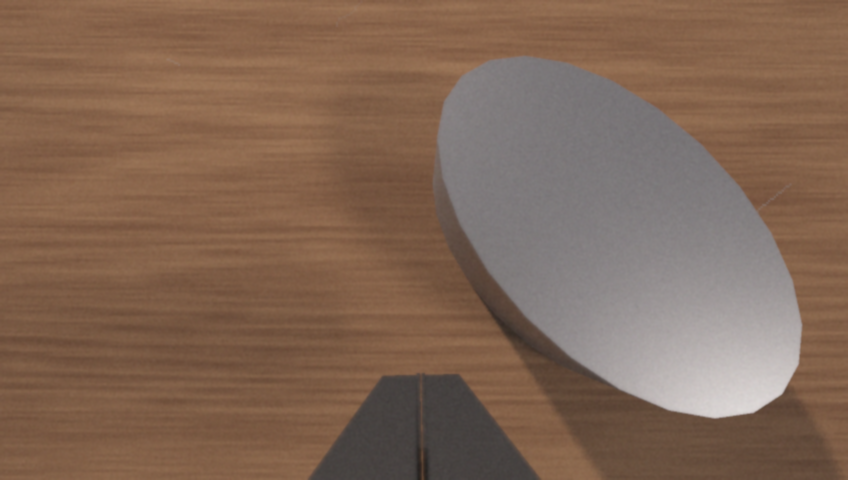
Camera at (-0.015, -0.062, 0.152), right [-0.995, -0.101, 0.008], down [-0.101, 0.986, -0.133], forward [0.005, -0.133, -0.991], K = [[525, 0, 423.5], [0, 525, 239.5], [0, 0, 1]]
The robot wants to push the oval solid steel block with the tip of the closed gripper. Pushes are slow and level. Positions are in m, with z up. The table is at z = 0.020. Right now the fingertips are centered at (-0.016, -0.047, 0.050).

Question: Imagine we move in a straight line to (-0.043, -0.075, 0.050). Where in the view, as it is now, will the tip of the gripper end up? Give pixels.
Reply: (571, 256)

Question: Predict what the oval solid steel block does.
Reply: It slides along with almost no turn.

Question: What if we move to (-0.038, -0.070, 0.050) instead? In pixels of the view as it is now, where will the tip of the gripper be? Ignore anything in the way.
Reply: (542, 282)

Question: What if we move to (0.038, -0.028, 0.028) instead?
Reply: (175, 436)
